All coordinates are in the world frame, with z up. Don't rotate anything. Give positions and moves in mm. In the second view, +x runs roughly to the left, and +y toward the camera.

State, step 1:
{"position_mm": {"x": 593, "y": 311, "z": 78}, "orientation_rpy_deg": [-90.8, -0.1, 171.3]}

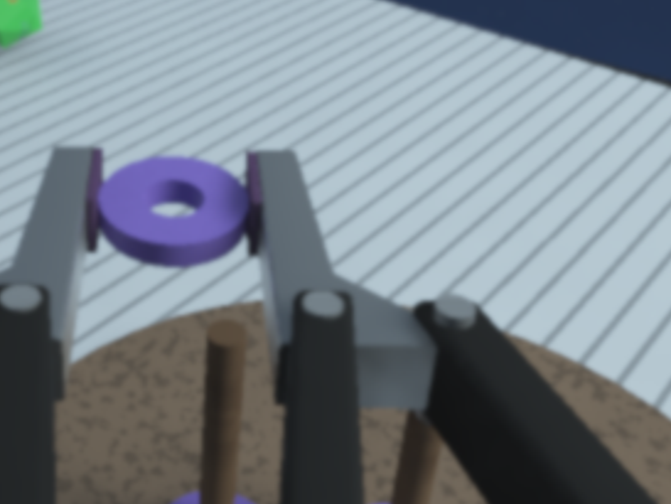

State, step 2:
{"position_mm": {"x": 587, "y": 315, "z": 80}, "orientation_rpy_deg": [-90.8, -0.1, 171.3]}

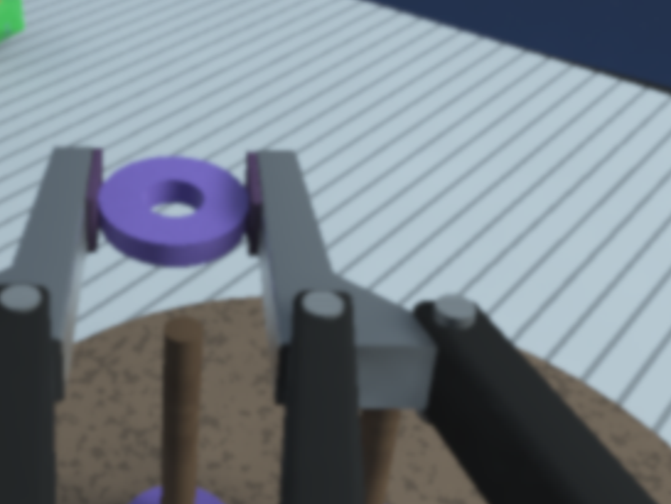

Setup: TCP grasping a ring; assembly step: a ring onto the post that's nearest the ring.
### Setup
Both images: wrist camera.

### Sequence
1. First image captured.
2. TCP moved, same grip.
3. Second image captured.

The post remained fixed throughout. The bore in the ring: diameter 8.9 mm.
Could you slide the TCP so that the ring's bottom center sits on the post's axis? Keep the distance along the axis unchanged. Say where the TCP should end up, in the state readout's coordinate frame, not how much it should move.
{"x": 584, "y": 312, "z": 80}
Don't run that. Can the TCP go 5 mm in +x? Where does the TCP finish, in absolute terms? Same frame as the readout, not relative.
{"x": 592, "y": 315, "z": 80}
